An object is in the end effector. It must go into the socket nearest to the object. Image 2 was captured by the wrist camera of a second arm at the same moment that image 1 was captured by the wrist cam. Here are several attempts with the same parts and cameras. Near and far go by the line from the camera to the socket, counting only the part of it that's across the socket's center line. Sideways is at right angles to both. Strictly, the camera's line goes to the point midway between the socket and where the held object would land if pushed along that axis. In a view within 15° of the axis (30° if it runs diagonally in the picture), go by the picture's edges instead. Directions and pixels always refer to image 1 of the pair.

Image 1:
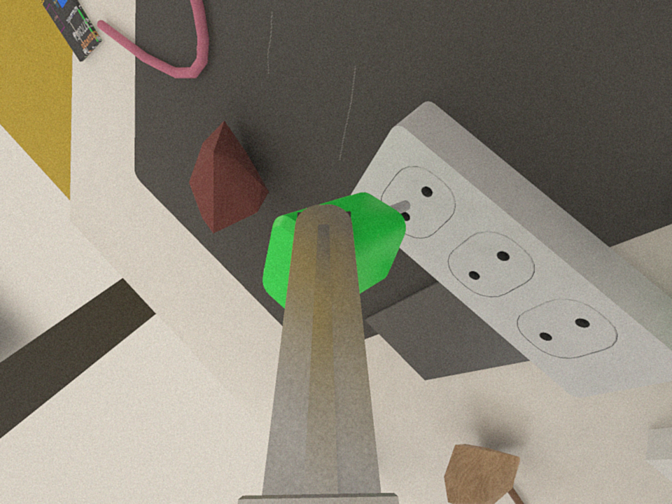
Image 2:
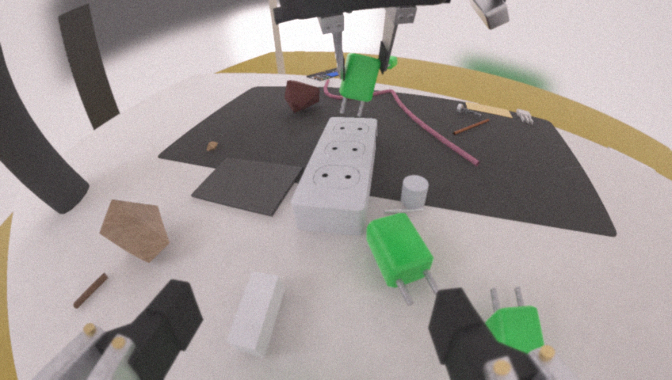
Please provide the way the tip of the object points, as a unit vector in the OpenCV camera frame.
[0.64, -0.29, 0.71]

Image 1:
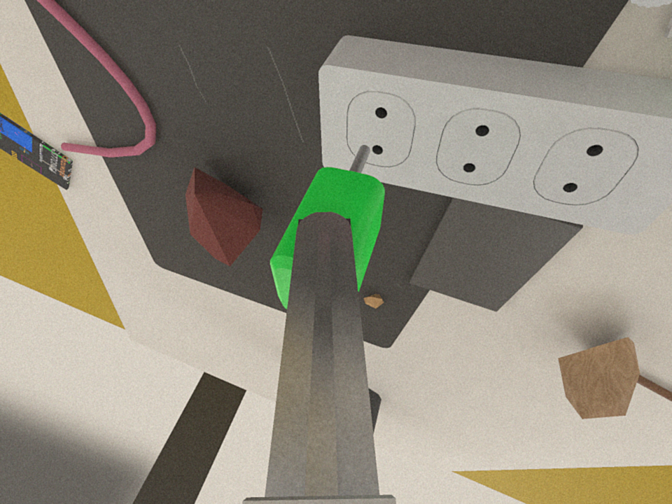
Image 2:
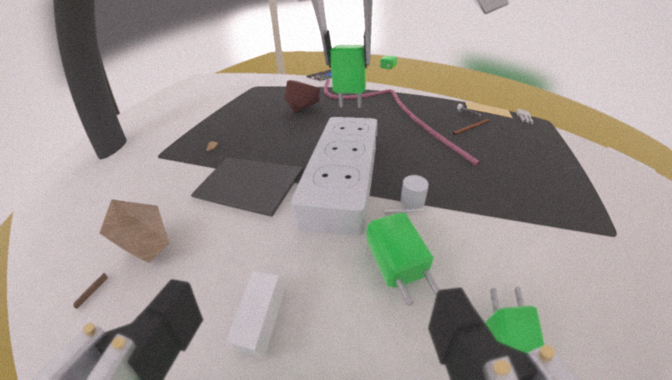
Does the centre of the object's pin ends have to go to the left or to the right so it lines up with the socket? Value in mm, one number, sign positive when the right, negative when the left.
0.0
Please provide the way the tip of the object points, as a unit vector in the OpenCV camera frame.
[0.31, -0.76, 0.57]

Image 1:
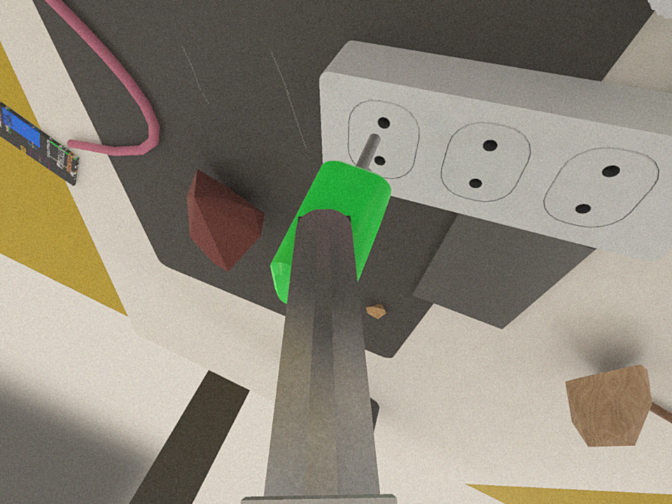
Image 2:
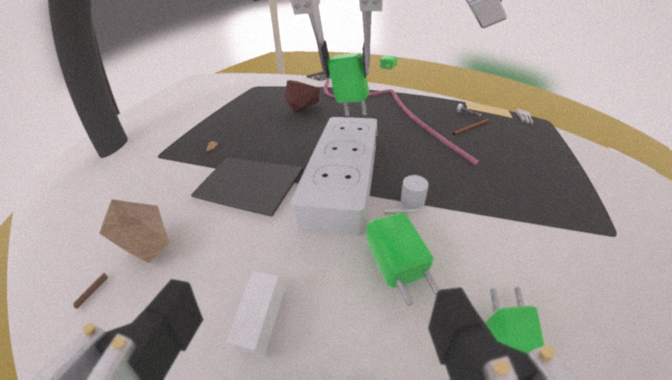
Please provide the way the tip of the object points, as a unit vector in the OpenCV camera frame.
[0.36, -0.83, 0.43]

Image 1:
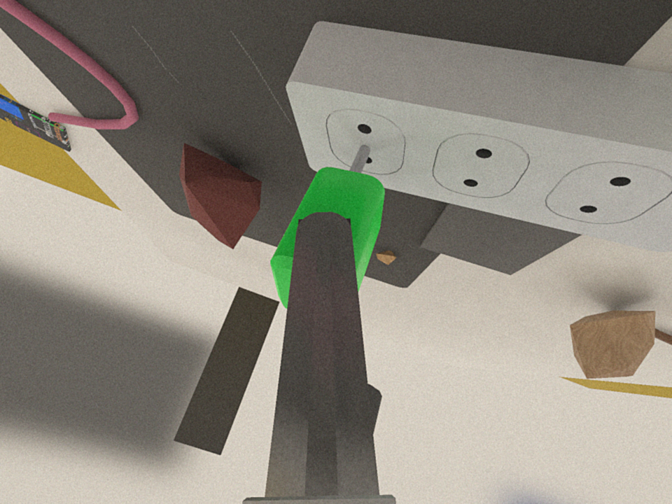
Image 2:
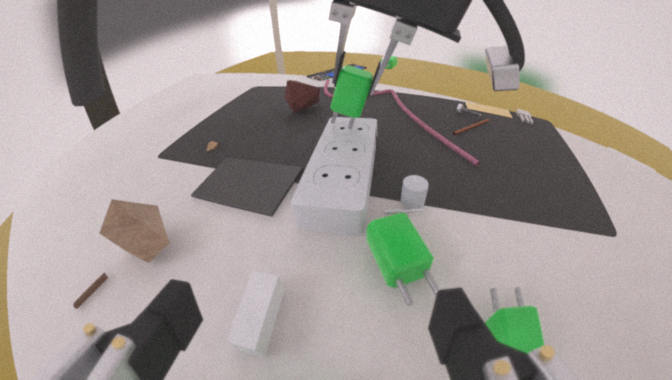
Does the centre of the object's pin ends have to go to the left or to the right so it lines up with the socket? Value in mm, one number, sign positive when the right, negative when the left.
-2.5
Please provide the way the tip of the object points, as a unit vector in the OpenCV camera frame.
[0.31, -0.76, 0.57]

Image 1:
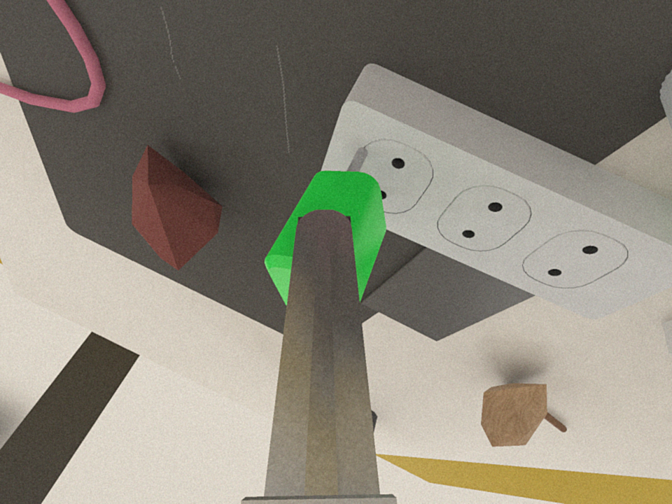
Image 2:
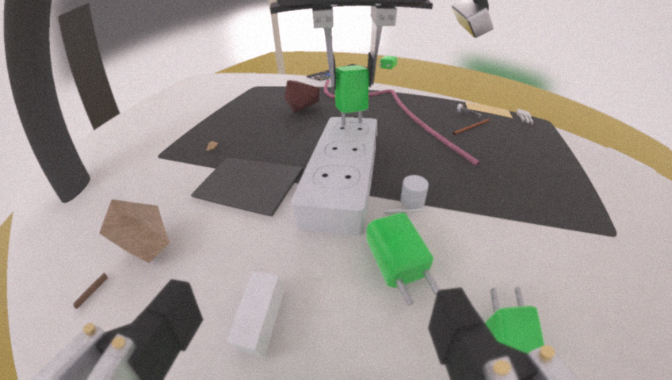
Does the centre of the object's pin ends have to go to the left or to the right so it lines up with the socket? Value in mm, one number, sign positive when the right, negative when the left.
9.7
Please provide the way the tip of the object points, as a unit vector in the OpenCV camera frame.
[0.33, -0.74, 0.59]

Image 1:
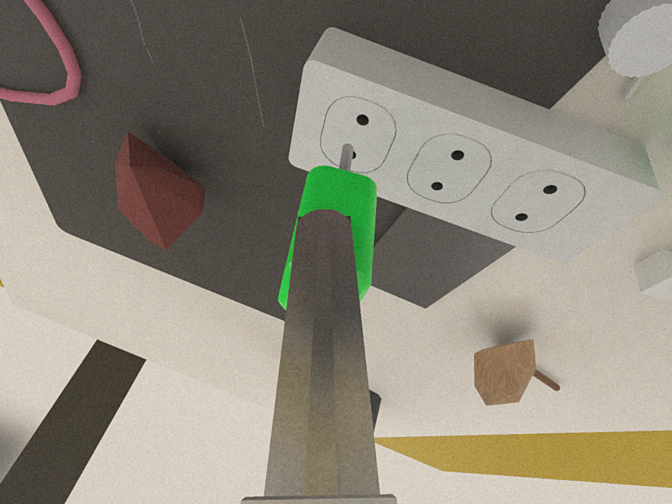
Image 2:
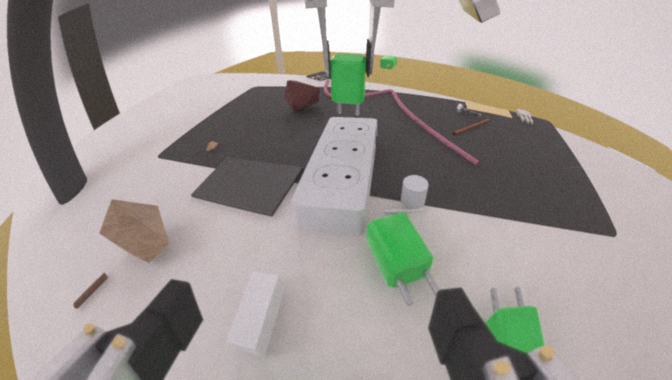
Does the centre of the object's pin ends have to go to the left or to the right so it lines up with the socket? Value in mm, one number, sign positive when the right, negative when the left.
1.8
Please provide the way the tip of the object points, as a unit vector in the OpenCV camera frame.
[0.11, -0.79, 0.61]
